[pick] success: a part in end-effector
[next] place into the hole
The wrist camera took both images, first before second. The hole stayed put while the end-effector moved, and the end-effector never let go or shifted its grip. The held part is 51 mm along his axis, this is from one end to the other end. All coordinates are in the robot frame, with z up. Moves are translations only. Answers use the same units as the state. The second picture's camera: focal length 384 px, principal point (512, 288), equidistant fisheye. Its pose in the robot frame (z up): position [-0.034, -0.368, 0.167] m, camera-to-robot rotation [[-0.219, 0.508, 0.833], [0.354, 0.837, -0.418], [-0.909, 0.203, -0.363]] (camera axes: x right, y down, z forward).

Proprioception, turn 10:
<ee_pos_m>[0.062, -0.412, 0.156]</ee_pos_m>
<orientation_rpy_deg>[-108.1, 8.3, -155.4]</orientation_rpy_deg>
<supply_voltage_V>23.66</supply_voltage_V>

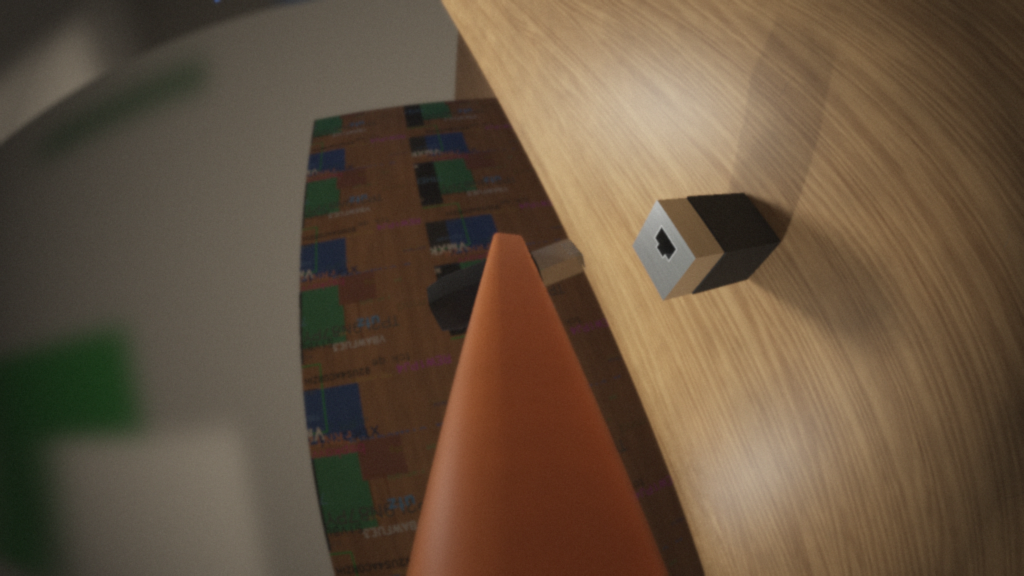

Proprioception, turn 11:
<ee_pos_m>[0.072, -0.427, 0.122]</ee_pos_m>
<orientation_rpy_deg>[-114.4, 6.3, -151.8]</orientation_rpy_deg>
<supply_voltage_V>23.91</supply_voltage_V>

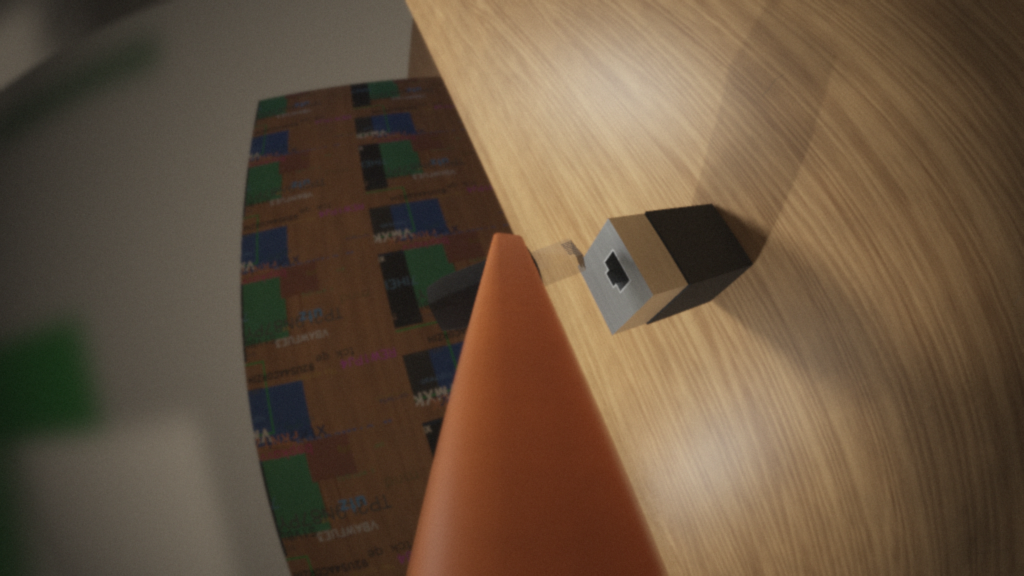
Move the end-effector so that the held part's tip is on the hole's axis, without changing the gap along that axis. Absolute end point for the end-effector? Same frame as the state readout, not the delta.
[0.072, -0.418, 0.122]
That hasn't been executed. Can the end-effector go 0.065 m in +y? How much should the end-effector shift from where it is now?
[0.000, 0.065, 0.000]
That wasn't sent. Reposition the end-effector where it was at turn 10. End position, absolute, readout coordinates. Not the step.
[0.062, -0.412, 0.156]
